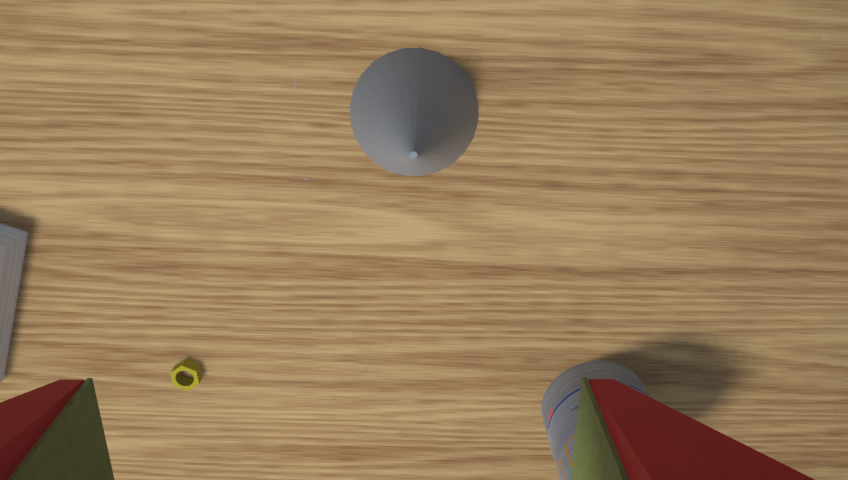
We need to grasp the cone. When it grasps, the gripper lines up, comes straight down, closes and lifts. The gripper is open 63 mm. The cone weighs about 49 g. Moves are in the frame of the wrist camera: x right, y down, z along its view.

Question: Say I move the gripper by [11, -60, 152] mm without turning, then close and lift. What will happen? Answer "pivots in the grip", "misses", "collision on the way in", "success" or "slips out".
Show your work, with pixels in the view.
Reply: Open fingertips: [334, 143] and [509, 144]
Their height above the table: 48 mm
Way in: clear.
The fingers overlap it by 17 mm from their tips.
Width at the pads: 15 mm
Once gripped, the pads press on it about 20° from head-on.
Weight: about 49 g
Center of mass: [414, 123], 0 mm horizontally from the middle of where it's gripped
The pads can hold that.
Answer: success

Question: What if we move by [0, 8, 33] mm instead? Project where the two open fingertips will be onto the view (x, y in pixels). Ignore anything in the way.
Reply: [190, 425] and [534, 424]

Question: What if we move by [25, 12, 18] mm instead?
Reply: [311, 475] and [701, 474]
